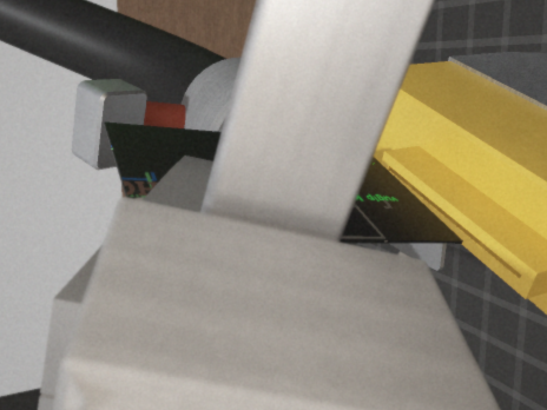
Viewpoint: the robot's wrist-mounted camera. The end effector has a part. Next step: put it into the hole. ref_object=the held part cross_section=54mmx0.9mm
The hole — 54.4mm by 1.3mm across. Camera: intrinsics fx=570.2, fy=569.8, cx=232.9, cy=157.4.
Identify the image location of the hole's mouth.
(445, 215)
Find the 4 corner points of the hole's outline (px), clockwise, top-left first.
(390, 167), (517, 272), (515, 276), (389, 170)
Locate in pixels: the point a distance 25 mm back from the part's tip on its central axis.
(334, 183)
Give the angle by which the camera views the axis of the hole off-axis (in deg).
49 deg
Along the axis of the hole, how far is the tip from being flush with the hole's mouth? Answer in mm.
4.2 mm
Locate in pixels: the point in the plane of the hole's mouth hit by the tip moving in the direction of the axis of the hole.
(416, 185)
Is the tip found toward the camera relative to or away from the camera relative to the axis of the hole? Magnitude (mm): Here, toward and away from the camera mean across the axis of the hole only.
Away, 9.3 mm
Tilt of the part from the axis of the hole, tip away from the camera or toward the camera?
Away
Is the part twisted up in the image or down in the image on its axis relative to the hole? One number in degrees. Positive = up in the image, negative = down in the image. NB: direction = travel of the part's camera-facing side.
0
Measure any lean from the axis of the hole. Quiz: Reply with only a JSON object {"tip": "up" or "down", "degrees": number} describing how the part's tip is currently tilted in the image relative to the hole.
{"tip": "down", "degrees": 11}
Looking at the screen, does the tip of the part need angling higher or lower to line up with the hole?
Higher
